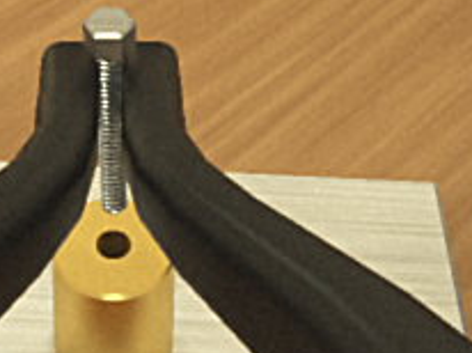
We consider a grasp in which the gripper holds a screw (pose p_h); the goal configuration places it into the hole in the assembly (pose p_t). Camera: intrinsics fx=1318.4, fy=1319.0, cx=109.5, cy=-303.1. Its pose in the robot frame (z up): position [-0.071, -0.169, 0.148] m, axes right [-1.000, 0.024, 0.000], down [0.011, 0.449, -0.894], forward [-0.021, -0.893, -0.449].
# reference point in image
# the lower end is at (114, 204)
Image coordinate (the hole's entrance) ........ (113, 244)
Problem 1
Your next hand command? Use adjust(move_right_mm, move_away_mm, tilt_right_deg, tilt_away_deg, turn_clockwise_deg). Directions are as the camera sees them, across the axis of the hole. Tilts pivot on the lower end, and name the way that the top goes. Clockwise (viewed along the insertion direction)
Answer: adjust(-0.1, 4.2, 1, -2, 0)
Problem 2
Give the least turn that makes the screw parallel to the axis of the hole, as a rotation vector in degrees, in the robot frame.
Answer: [-2, -1, 0]
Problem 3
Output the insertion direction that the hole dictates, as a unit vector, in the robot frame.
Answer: [0.00, 0.00, -1.00]
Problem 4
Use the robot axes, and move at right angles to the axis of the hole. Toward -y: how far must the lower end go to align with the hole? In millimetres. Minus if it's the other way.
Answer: +4.2
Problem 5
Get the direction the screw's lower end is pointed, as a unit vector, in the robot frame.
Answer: [-0.02, 0.03, -1.00]
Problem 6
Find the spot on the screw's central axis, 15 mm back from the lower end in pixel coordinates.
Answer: (111, 98)
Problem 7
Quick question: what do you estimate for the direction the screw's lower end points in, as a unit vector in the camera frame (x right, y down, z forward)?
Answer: [0.02, 0.91, 0.42]
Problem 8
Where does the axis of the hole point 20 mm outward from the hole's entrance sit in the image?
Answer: (113, 115)
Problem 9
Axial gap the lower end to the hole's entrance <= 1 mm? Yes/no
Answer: no
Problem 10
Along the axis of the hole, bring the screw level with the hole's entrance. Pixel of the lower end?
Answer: (113, 274)
